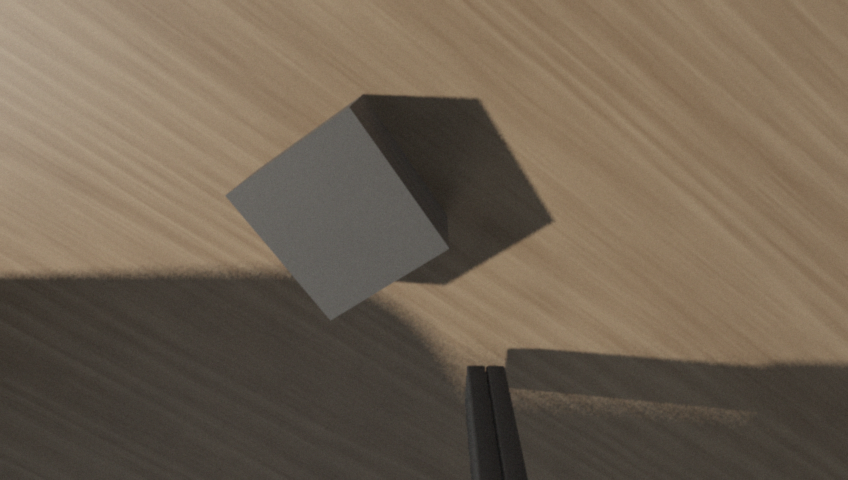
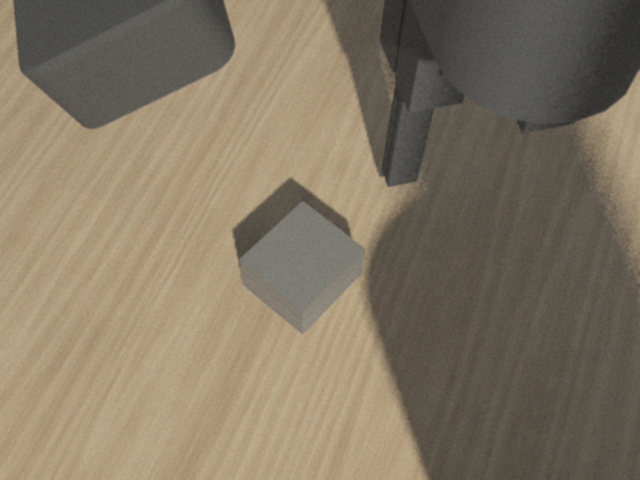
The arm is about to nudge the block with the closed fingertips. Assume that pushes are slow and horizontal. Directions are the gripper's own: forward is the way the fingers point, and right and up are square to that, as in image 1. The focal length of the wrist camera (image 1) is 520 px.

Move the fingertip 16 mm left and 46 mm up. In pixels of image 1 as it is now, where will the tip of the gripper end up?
(415, 196)

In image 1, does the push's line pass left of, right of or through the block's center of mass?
Right of it

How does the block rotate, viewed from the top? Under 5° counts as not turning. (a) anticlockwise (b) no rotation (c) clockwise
a
